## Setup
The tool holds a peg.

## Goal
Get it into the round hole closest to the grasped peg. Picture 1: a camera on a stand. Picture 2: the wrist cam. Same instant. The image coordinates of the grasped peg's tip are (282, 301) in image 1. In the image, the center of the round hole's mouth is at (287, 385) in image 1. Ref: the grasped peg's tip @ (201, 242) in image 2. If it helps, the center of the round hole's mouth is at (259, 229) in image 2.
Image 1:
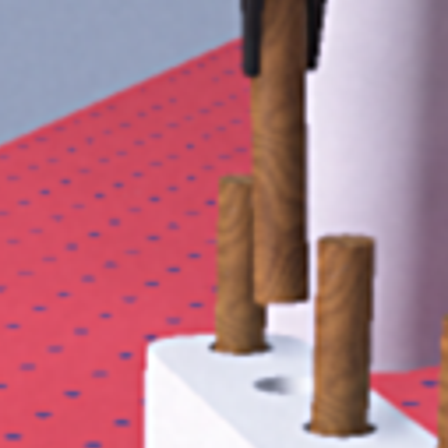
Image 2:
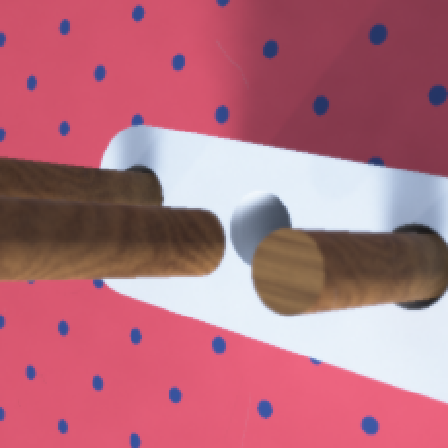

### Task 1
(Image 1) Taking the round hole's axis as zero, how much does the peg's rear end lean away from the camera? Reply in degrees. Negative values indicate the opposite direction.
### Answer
+5.0
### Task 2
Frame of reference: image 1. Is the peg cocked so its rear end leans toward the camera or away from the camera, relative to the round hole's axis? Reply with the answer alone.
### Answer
away
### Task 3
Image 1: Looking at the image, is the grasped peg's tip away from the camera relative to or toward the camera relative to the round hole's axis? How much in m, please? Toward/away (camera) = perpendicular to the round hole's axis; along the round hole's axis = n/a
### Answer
toward, 0.0031 m
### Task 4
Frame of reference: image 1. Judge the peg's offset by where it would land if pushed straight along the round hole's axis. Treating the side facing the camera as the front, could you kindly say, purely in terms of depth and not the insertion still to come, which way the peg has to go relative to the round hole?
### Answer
Toward the back
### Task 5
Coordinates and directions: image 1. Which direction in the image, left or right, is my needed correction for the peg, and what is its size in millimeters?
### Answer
Right, 1.6 mm
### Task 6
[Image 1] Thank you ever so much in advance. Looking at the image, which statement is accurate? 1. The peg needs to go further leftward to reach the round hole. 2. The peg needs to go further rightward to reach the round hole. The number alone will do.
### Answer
2
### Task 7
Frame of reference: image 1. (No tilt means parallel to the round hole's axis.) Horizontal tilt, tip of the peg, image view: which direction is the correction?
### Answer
Left
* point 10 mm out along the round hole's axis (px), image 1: (288, 343)
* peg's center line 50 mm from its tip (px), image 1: (278, 80)
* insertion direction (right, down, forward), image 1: [0.03, 0.95, 0.30]
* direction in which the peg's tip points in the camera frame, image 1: [0.06, 0.98, 0.21]
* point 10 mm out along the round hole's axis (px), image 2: (230, 228)
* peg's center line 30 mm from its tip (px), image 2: (62, 240)
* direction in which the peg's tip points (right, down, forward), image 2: [0.61, -0.02, 0.79]
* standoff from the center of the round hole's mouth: 0.0208 m
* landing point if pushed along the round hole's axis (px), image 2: (266, 243)
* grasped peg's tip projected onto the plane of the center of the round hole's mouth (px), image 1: (280, 388)
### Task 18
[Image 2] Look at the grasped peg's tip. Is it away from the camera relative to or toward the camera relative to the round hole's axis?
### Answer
toward
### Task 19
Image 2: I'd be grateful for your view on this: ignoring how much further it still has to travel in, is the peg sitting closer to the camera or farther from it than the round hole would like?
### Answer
closer
